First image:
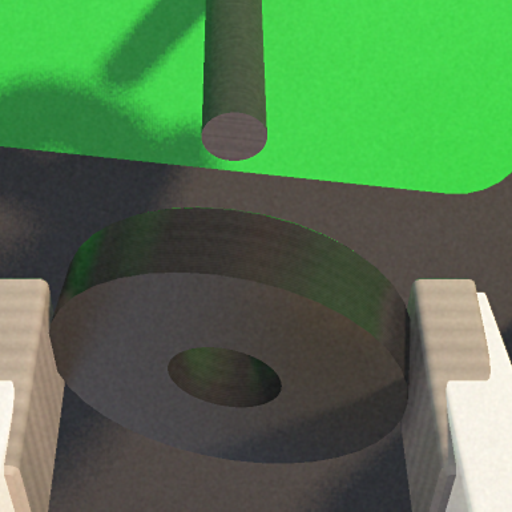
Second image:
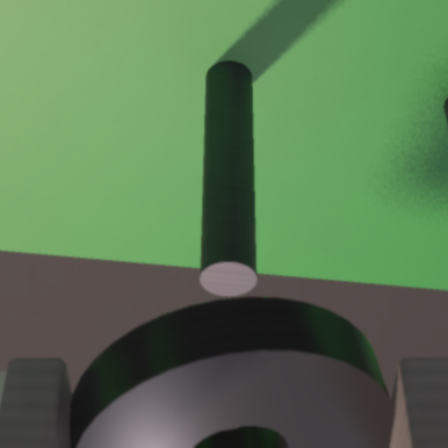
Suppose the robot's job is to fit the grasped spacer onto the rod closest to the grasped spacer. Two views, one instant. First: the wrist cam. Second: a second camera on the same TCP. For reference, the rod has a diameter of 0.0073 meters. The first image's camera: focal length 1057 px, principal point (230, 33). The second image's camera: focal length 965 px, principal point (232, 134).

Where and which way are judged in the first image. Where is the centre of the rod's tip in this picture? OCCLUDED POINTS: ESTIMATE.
(234, 137)

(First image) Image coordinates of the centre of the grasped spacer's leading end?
(236, 312)

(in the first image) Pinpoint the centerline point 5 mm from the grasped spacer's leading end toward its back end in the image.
(227, 358)

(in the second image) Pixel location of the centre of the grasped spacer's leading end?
(226, 400)

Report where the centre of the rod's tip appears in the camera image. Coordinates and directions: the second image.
(228, 279)

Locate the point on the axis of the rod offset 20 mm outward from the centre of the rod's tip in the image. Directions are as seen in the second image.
(227, 425)

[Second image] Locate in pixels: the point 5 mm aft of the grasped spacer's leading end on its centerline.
(234, 440)

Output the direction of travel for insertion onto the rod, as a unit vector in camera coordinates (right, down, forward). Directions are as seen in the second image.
[0.00, -0.71, 0.70]

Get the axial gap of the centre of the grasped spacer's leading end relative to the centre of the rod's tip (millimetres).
19.8 mm

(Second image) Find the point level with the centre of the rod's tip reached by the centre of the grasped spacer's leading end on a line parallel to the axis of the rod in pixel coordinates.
(227, 255)

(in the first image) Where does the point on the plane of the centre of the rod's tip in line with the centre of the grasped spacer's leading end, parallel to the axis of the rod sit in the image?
(235, 169)

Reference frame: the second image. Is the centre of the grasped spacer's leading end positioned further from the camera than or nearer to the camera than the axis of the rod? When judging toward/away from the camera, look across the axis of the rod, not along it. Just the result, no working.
Nearer

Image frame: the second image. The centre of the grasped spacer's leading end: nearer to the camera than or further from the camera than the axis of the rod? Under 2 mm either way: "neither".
Nearer

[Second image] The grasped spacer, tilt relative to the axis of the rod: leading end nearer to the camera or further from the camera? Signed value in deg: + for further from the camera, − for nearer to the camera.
6

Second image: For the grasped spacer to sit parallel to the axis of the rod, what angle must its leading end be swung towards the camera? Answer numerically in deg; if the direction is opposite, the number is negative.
6

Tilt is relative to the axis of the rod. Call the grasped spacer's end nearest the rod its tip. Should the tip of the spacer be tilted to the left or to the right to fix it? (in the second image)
The tip should be tilted to the right.
